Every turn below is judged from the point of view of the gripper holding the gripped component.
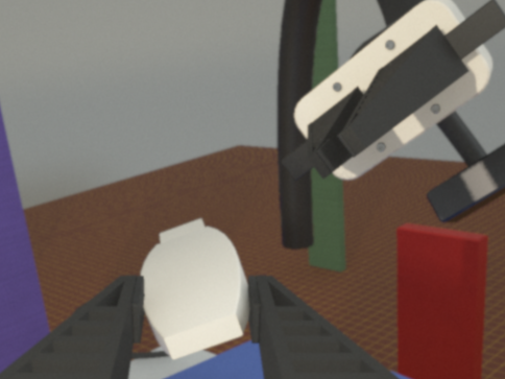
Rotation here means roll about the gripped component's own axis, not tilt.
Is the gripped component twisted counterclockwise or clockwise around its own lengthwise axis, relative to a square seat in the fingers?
Counterclockwise
